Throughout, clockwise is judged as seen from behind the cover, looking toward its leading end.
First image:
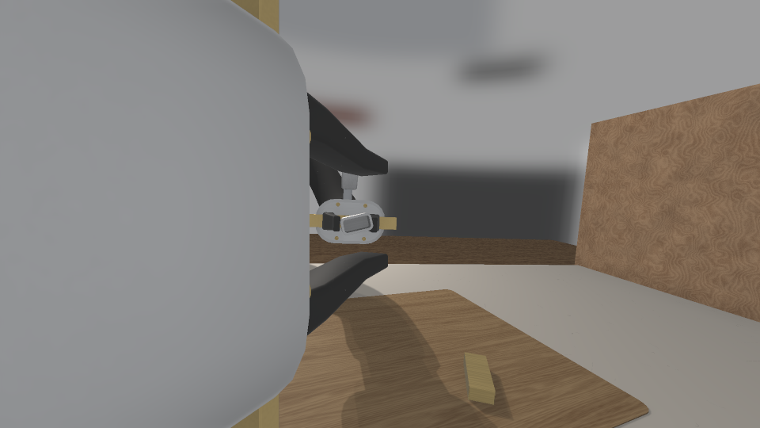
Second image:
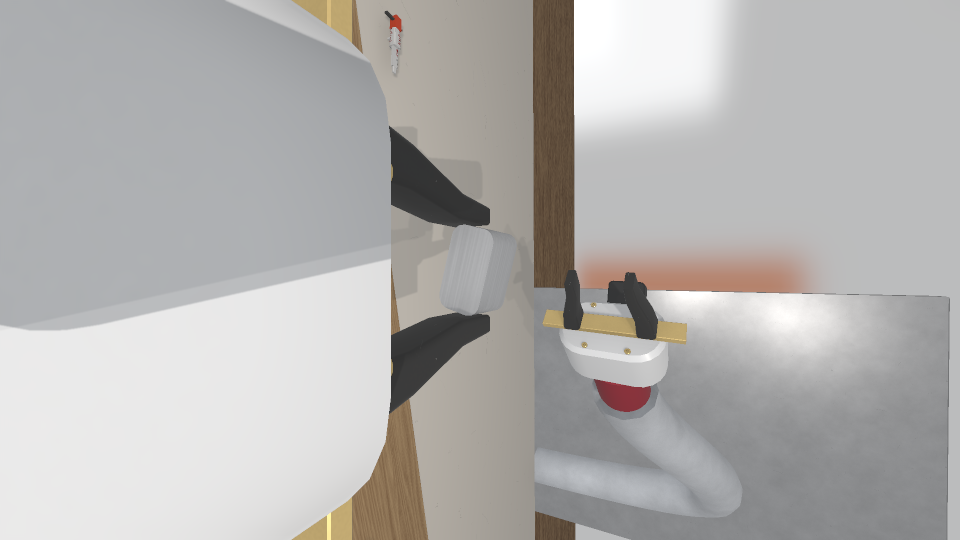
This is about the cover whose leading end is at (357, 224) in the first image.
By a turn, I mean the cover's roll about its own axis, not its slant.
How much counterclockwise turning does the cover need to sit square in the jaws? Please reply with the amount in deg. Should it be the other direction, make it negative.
14.8
